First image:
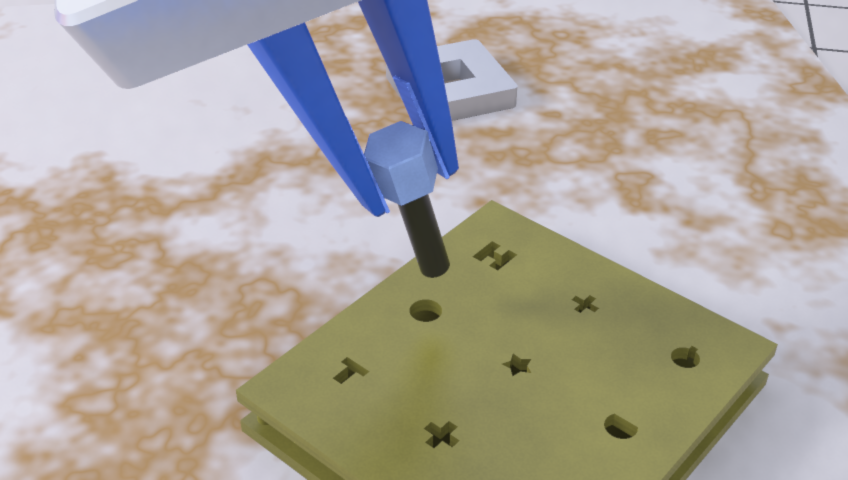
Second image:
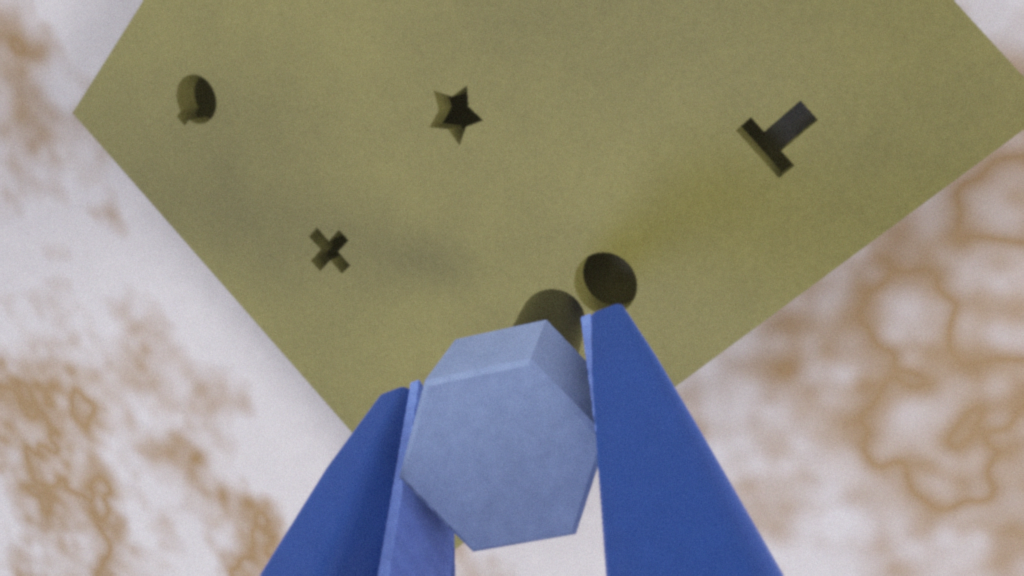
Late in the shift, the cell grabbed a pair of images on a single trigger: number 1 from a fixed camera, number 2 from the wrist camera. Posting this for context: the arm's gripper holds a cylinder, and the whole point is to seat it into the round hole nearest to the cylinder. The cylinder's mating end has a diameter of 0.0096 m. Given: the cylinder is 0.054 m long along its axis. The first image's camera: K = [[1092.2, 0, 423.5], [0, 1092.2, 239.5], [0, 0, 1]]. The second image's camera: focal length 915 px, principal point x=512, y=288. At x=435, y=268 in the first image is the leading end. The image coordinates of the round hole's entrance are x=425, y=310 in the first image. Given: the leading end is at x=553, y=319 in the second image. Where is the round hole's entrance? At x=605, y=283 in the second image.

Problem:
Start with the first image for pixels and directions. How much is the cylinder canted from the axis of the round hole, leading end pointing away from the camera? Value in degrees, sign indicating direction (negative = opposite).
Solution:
8

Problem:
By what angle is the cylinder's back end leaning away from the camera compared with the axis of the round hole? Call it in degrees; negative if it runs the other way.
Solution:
-8

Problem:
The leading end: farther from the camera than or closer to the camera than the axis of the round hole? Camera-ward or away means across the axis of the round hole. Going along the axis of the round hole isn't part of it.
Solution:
Farther

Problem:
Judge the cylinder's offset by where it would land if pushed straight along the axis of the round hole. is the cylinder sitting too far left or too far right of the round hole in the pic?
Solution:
too far right
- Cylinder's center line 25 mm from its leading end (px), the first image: x=417, y=213
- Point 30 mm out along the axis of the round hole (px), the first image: x=426, y=238
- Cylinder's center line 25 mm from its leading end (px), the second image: x=534, y=368
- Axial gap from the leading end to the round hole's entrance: 17.4 mm
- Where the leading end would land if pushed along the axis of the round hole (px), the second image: x=587, y=285
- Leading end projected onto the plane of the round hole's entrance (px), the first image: x=434, y=308

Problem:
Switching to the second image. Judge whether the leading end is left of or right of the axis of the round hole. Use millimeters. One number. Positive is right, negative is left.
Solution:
-3.0

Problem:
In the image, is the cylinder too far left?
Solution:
Yes

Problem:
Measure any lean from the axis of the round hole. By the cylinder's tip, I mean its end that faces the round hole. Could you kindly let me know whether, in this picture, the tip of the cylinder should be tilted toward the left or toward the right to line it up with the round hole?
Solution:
The tip should be tilted toward the right.

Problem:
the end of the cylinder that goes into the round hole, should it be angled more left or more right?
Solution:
right
